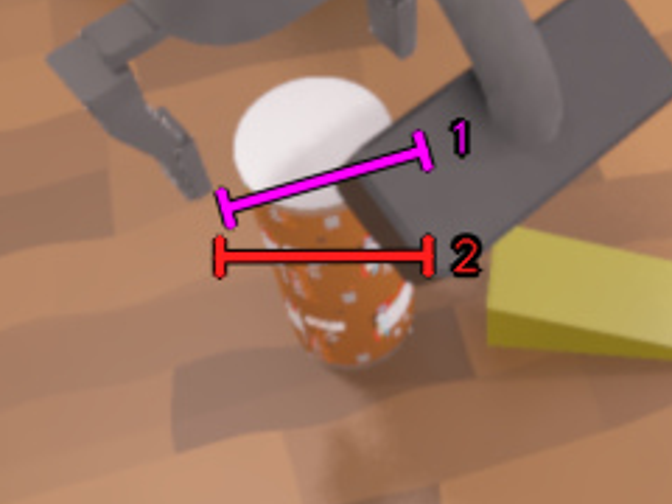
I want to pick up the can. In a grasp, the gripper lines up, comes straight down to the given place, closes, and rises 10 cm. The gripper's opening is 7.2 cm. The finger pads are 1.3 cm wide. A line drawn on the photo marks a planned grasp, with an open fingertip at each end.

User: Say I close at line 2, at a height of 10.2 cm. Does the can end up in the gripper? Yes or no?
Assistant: No
